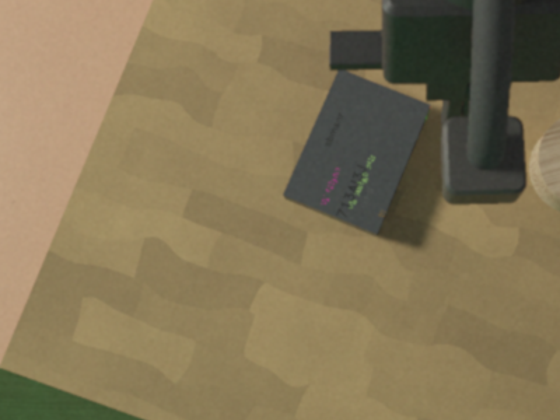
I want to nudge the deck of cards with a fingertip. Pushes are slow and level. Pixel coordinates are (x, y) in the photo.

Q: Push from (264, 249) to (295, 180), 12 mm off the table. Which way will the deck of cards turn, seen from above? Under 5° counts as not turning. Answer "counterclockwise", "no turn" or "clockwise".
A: clockwise
